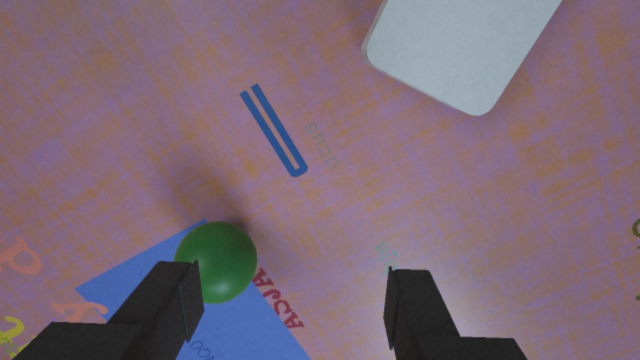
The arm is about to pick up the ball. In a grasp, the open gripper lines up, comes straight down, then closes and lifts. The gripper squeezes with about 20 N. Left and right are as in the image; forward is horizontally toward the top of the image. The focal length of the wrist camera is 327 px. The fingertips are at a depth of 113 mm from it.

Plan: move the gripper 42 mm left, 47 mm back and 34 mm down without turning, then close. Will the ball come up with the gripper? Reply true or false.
false

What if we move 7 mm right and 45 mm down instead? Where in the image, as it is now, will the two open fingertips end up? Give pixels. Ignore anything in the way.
(249, 224) and (384, 228)

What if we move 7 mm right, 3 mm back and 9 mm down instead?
(229, 276) and (399, 282)
